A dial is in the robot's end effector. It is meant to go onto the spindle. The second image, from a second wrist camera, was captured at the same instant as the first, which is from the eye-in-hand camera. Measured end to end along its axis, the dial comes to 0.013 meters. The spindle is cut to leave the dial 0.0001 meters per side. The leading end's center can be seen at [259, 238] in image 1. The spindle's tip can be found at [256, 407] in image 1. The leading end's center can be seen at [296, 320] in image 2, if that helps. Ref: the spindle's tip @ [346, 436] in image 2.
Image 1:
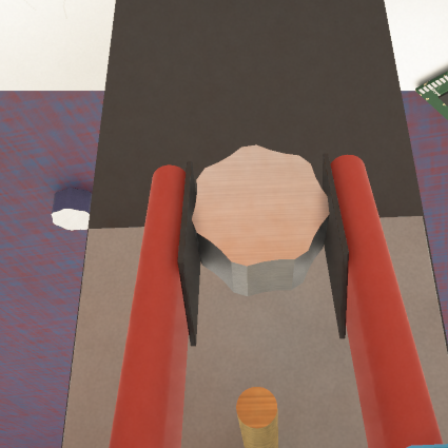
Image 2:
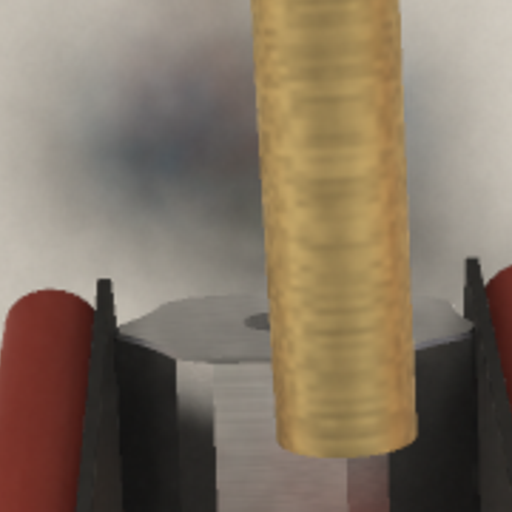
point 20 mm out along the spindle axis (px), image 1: [251, 367]
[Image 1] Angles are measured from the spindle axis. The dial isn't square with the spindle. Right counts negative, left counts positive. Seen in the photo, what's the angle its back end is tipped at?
-2°
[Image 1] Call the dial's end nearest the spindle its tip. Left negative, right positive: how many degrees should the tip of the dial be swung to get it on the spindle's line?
2°
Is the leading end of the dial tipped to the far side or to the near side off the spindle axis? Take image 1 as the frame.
far side
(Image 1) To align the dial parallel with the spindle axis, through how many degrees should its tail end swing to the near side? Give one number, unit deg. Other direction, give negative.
-2
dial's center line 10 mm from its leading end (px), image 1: [259, 211]
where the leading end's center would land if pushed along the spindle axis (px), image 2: [295, 296]
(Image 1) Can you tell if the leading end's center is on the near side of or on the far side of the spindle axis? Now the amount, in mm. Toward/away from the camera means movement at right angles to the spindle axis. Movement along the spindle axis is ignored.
far side, 29.8 mm
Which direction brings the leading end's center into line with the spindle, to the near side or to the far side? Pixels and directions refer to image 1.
near side
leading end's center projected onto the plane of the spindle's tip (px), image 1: [259, 242]
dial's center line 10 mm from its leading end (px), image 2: [300, 472]
